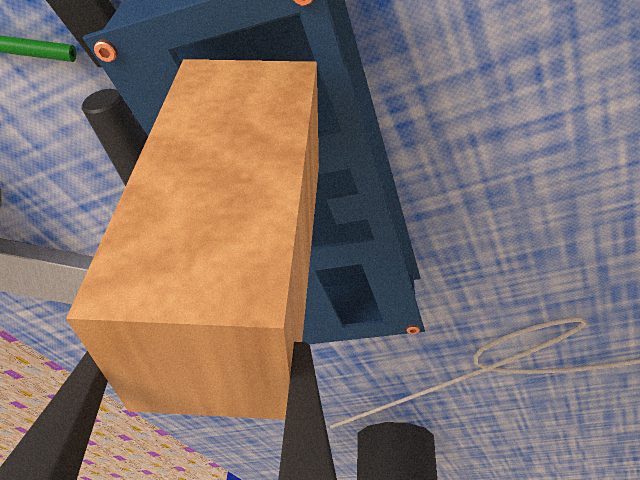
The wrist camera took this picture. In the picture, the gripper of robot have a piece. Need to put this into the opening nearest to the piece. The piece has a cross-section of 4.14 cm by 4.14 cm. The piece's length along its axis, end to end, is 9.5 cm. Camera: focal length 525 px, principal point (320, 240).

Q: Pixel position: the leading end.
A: (256, 117)
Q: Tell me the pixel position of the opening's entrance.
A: (259, 93)
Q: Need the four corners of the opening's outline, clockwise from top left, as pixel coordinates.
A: (172, 51), (298, 15), (338, 130), (228, 154)
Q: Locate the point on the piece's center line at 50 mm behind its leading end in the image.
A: (230, 224)
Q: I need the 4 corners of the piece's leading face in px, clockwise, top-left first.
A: (183, 59), (316, 61), (318, 166), (206, 163)
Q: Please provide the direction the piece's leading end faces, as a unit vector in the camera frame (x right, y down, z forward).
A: [0.06, -0.74, 0.67]
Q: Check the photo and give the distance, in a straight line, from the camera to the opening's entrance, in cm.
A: 18.6 cm
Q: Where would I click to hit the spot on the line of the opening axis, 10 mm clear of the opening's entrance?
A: (255, 110)
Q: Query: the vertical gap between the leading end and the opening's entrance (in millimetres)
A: 7 mm
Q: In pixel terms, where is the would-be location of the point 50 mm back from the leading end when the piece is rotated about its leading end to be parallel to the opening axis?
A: (230, 224)
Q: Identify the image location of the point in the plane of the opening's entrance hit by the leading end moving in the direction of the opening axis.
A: (259, 105)
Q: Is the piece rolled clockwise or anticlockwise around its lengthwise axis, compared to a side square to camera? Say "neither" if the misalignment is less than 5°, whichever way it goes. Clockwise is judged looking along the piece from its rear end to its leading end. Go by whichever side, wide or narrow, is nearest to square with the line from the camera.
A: Anticlockwise
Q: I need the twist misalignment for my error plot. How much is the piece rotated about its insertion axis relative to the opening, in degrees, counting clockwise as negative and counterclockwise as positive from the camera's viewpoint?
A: -17°
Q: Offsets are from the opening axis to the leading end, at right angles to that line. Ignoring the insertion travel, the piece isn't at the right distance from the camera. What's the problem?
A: It's too far from the camera.
